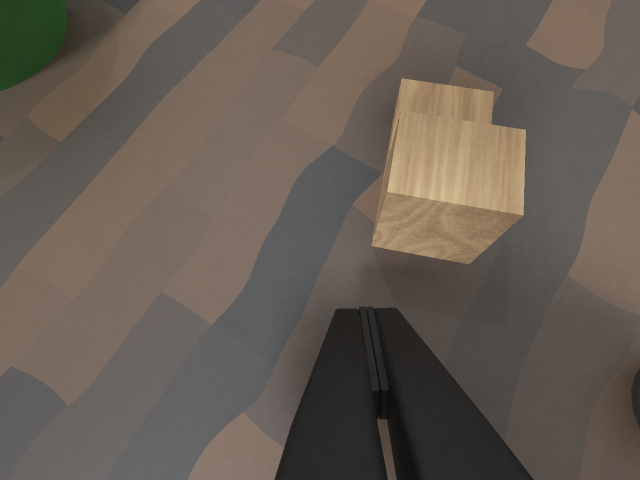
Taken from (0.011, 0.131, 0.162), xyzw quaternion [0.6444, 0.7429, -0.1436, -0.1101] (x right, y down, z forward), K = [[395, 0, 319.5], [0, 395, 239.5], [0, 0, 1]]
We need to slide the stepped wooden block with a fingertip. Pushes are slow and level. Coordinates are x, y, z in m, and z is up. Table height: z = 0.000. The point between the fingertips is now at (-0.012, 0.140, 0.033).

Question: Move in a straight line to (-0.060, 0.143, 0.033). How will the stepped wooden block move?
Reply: It slides, and turns clockwise by about 10° (seen from above).

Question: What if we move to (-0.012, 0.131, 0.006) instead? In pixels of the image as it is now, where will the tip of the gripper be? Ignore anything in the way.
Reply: (335, 327)

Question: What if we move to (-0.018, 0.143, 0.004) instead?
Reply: (368, 318)
